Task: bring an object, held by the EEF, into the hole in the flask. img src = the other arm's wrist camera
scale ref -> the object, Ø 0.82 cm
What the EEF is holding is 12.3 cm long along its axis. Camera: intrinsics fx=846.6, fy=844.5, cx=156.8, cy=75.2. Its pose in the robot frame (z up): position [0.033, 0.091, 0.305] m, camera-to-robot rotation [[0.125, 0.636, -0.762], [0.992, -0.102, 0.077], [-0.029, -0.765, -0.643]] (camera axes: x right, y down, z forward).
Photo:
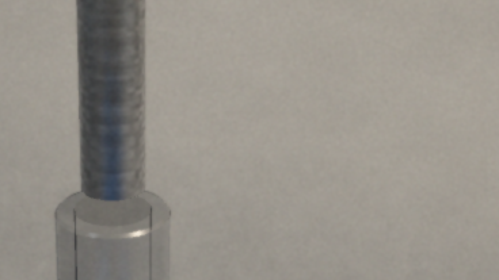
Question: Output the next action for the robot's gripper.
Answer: It's lined up and straight, so guide it straight in.
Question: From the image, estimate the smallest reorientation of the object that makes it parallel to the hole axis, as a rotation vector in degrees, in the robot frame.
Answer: [0, 0, 0]
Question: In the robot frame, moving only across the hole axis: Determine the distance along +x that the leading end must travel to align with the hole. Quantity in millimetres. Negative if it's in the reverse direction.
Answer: 0.0
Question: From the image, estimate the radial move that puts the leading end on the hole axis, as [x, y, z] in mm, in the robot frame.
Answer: [0.0, -0.1, 0.0]
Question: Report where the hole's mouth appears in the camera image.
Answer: (112, 208)
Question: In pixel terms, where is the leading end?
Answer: (113, 186)
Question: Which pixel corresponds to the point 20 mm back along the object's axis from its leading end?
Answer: (111, 34)
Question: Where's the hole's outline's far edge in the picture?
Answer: (112, 192)
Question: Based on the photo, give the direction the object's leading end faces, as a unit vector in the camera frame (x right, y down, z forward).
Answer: [0.00, 0.96, 0.29]
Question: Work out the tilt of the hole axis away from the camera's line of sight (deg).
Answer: 64 degrees
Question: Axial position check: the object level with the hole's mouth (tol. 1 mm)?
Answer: no
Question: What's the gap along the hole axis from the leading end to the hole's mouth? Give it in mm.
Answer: 3.0 mm
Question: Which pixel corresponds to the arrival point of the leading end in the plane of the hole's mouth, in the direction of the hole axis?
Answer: (113, 208)
